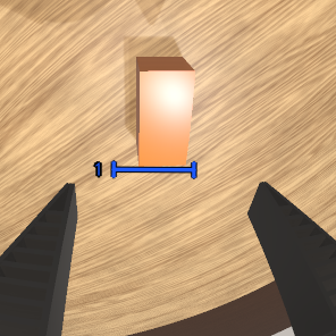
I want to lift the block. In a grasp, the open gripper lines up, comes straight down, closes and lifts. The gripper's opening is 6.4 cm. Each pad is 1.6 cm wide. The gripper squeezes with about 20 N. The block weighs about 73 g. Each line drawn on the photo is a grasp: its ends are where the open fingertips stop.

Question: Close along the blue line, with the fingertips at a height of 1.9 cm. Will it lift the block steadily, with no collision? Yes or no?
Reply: No
